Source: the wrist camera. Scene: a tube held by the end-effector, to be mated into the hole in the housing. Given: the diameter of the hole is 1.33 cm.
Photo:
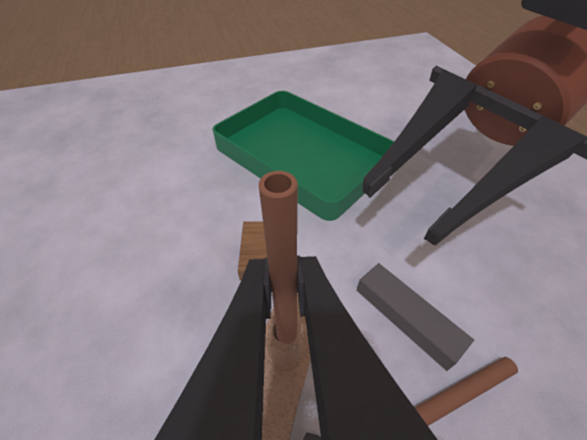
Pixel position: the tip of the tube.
(287,333)

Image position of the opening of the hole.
(284,330)

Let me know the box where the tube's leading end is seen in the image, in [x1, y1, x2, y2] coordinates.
[277, 323, 297, 343]

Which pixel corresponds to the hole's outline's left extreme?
(272,331)

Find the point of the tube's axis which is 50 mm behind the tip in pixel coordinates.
(284,288)

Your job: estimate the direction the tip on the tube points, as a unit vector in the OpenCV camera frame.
[0.01, 0.64, 0.77]

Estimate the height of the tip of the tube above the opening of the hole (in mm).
10 mm

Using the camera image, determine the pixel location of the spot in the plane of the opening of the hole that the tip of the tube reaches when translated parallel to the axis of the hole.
(287,340)

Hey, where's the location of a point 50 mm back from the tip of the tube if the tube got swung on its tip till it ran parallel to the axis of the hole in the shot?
(284,288)

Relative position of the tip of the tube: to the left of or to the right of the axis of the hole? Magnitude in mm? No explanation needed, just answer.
right, 1 mm

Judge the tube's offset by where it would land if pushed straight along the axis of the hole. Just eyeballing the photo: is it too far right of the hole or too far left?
It's too far right.

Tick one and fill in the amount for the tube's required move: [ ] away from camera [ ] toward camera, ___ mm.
Away from camera, 6 mm
